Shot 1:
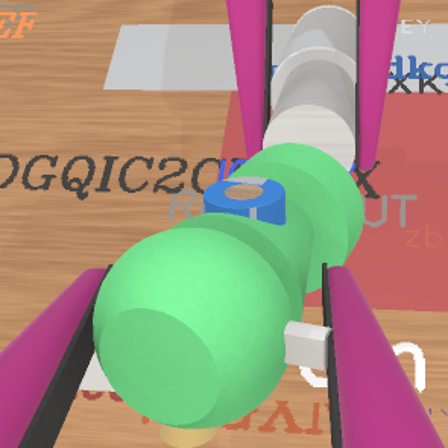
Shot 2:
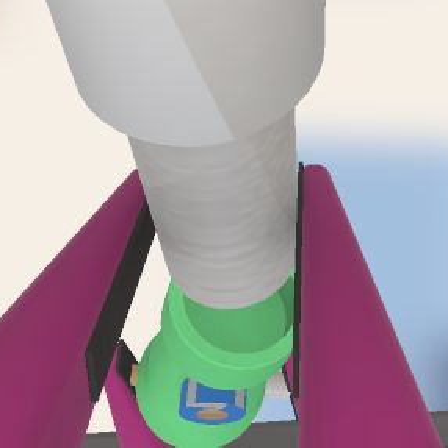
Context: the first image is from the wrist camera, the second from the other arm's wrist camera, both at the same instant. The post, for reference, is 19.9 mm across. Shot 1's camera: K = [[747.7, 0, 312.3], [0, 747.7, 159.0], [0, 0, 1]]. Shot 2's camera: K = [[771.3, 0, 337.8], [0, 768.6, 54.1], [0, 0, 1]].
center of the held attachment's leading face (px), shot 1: (298, 207)
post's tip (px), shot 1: (308, 149)
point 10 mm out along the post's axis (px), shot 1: (305, 165)
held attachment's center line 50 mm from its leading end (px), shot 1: (164, 360)
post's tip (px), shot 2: (232, 245)
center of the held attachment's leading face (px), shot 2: (241, 295)
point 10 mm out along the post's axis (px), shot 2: (237, 276)
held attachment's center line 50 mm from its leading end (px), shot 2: (196, 392)
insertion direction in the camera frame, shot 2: [0.02, -0.67, -0.74]
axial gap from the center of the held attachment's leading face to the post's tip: 24 mm
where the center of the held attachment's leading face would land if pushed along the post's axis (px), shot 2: (230, 227)
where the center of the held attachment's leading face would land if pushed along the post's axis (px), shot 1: (306, 163)

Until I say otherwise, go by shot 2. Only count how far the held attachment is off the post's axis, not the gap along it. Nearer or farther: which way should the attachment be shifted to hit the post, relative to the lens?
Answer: Nearer

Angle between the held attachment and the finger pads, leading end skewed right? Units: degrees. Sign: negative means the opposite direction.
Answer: 20

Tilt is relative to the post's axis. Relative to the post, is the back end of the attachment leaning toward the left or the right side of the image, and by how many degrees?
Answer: Toward the left side, 15 degrees

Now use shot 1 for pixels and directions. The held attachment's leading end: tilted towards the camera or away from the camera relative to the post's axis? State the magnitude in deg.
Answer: towards, 3°

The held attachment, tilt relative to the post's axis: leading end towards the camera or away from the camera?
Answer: towards
